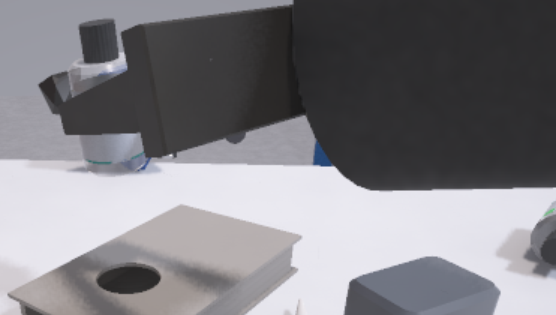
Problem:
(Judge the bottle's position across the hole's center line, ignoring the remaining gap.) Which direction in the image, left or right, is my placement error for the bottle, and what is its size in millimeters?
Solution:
Left, 2.4 mm
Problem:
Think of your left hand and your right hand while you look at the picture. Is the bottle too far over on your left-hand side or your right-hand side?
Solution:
It's too far over on the left-hand side.
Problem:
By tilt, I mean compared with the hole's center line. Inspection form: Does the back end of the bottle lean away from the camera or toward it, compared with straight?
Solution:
The back end leans 3° toward the camera.
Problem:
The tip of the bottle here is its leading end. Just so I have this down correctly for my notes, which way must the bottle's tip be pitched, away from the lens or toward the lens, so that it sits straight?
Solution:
Toward
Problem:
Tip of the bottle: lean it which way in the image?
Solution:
Left
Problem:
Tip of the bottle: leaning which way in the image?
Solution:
Right
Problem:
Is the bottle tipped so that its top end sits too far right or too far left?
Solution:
left
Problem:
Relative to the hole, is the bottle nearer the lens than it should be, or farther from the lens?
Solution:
Farther
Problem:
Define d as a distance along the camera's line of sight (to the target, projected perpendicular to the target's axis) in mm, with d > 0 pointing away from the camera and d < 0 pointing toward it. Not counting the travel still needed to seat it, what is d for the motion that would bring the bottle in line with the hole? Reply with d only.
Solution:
-16.8
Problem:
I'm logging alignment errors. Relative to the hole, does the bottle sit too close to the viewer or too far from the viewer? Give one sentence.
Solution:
It sits too far from the viewer.
